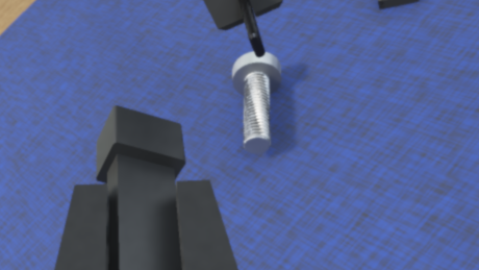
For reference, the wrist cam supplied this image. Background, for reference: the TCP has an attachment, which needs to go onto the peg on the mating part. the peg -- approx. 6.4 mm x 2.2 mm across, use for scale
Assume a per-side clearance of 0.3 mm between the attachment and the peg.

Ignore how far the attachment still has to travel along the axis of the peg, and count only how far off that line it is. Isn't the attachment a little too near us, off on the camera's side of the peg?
No

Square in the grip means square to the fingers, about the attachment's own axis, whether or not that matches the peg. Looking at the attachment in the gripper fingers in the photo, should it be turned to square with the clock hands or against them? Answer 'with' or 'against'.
against

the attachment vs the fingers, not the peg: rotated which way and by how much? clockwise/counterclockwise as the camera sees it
clockwise, 24°

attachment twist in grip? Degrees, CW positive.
+24°

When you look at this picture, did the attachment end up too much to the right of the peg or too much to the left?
left

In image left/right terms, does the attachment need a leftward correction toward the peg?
No

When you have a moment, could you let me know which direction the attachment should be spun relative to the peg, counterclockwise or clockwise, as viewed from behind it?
Clockwise

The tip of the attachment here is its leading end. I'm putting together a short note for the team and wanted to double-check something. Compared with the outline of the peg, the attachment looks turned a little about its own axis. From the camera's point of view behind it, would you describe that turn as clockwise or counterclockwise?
Counterclockwise
